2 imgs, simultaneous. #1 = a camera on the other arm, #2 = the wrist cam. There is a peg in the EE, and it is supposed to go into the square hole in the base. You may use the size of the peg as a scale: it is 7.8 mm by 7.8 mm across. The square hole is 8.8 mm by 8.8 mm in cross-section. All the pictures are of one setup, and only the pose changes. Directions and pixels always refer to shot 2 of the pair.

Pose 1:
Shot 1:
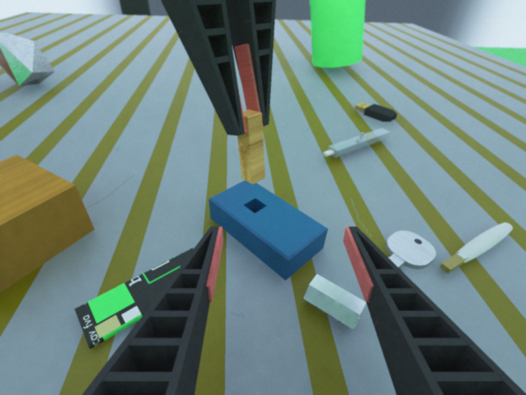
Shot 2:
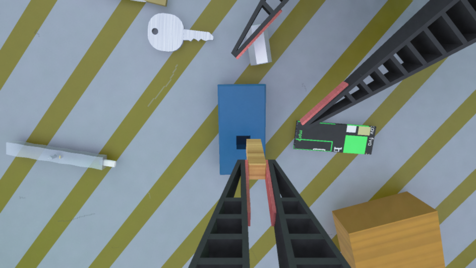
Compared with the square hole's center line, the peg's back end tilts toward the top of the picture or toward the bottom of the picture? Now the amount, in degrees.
8° down
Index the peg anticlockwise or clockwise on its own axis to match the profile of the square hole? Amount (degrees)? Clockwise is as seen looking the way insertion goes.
1° anticlockwise
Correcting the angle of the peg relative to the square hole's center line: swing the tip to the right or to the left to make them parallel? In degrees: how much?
1° left
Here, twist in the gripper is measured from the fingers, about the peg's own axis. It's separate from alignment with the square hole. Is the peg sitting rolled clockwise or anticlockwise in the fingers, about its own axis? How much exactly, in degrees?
0°
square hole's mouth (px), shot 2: (243, 142)
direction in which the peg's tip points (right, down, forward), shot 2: [0.00, -0.34, 0.94]

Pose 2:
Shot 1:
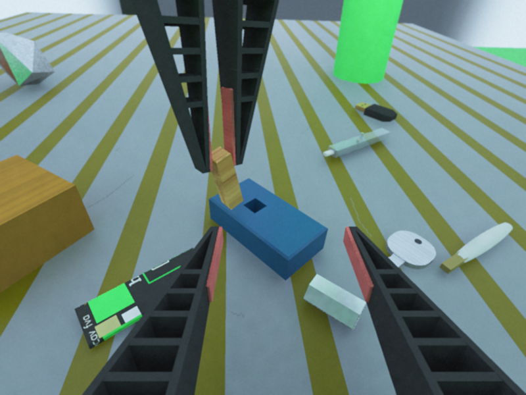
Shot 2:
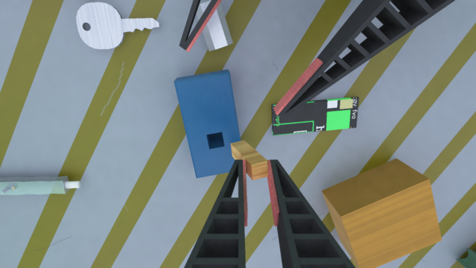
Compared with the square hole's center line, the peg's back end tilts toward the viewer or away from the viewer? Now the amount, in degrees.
0°
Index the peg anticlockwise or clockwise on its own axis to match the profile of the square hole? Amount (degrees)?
2° anticlockwise
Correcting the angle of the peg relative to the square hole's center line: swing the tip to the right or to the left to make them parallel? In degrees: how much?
13° right
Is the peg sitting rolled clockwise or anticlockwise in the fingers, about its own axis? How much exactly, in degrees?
7° anticlockwise
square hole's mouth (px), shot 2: (215, 140)
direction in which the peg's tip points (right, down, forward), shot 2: [-0.32, -0.28, 0.91]
